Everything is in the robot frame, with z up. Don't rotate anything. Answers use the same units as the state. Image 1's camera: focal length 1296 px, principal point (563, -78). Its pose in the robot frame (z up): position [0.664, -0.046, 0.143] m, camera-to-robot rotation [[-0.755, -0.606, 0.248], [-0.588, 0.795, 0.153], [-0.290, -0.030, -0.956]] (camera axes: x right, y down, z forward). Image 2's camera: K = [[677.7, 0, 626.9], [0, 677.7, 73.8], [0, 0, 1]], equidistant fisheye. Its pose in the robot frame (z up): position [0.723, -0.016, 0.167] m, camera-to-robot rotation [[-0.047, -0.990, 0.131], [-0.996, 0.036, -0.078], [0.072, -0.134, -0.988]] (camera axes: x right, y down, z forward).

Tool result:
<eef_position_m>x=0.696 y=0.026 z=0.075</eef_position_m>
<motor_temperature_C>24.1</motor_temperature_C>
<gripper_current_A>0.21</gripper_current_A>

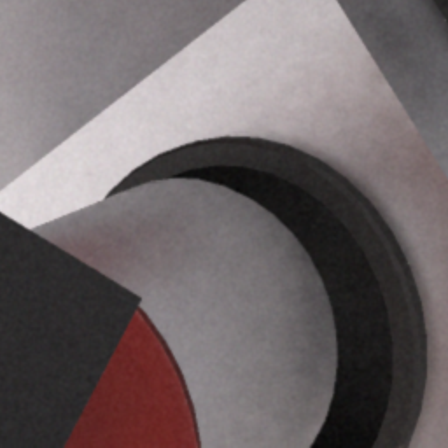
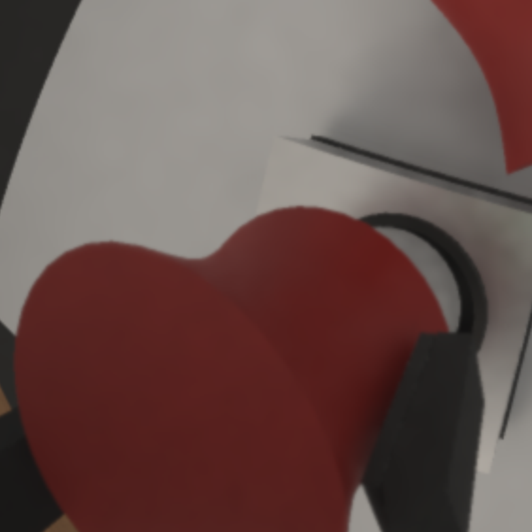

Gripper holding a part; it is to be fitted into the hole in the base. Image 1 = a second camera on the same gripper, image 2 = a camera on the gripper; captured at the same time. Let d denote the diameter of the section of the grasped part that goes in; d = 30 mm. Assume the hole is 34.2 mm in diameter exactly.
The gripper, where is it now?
x=0.696 y=0.026 z=0.075

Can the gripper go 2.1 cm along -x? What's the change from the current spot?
x=-0.021 y=0.000 z=0.000

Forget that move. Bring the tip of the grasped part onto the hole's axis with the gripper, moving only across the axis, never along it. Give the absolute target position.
x=0.694 y=0.026 z=0.075
